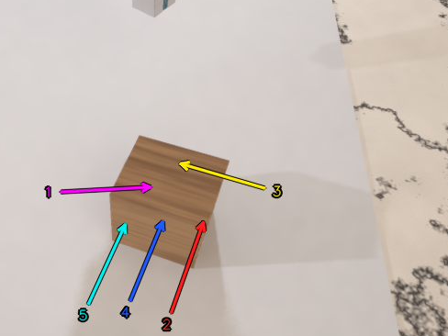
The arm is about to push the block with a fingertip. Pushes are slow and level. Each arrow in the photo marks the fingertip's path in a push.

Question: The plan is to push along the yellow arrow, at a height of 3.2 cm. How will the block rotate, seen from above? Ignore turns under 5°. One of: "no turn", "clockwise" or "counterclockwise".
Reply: counterclockwise
